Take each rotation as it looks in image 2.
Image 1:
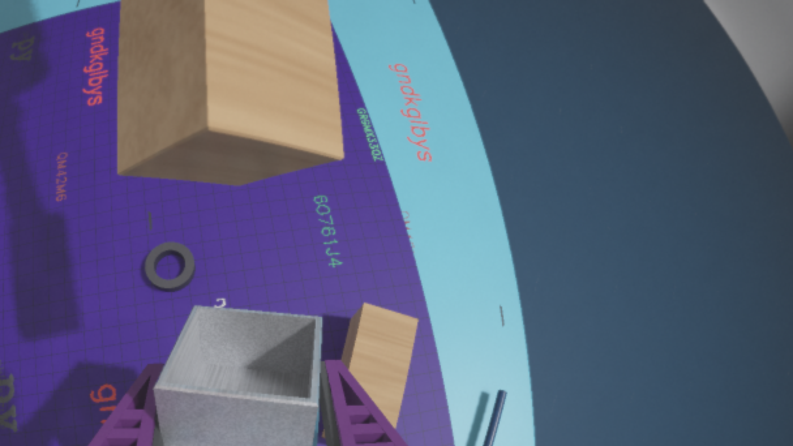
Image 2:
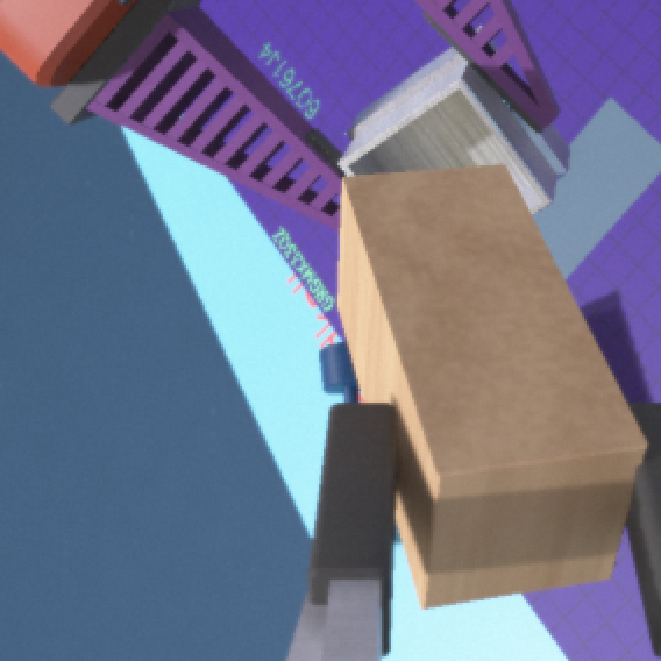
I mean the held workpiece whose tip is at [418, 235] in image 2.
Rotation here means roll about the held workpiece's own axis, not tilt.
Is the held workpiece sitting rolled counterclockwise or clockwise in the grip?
clockwise

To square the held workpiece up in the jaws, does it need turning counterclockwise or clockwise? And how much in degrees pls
counterclockwise, 4.4 deg

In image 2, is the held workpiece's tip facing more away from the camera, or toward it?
away
